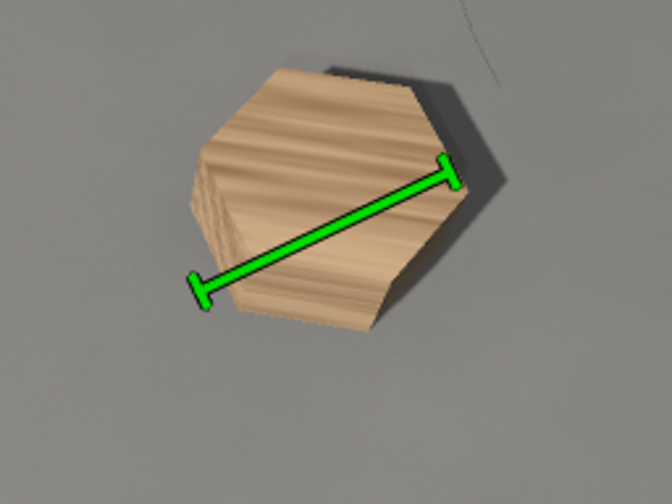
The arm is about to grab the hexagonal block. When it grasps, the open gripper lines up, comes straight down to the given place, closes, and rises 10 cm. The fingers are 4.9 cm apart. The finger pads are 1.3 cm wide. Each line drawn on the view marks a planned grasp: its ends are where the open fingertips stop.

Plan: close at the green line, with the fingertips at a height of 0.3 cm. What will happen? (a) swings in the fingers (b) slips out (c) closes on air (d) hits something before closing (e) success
e
